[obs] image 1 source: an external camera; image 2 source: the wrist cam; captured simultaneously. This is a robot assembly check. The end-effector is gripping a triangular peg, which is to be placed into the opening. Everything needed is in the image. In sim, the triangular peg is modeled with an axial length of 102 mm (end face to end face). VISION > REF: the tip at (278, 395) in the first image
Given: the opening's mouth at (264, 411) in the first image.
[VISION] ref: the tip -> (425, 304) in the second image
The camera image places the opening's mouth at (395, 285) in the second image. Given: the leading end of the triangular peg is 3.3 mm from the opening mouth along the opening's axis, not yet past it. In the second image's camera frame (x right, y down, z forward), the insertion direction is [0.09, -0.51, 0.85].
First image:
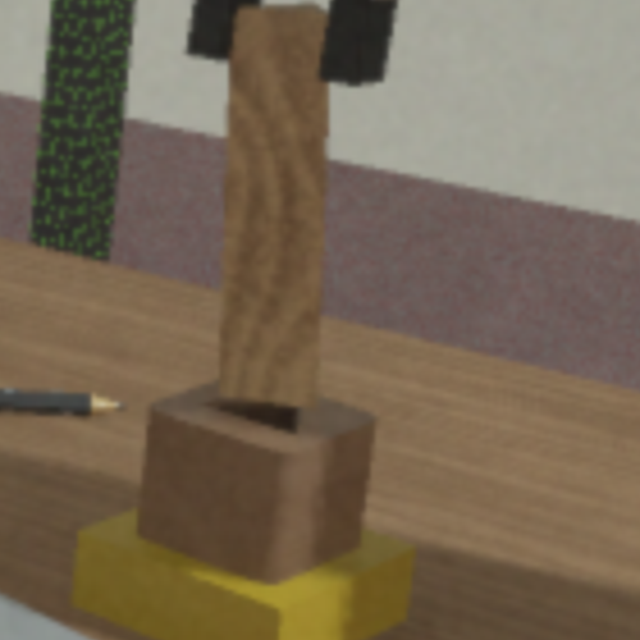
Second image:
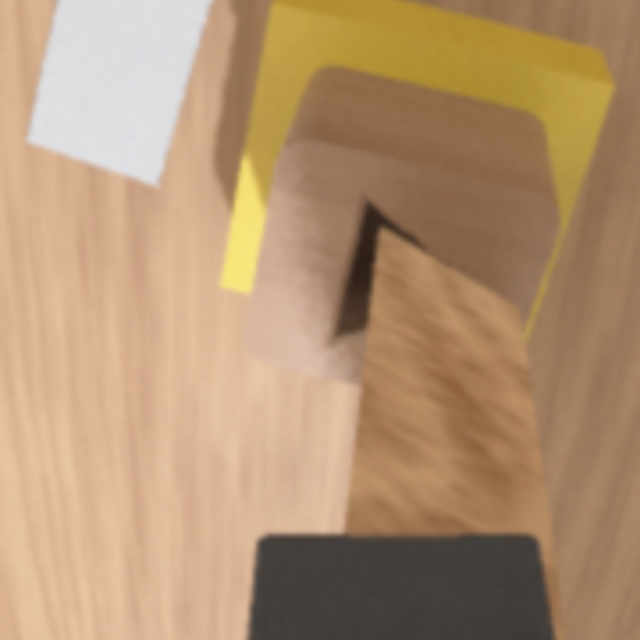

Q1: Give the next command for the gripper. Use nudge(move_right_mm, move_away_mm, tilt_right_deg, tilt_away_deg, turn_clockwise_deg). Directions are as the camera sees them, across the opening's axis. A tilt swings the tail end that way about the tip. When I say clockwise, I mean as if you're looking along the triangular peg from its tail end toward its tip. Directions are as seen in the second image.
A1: nudge(-5.3, -1.2, -1, 6, 12)
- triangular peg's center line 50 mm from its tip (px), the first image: (284, 208)
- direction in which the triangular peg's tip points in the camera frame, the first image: [0.00, 0.98, 0.19]
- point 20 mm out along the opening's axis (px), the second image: (387, 353)
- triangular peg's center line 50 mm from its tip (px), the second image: (421, 483)
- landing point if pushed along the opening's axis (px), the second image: (426, 294)
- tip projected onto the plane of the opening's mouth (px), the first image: (276, 407)
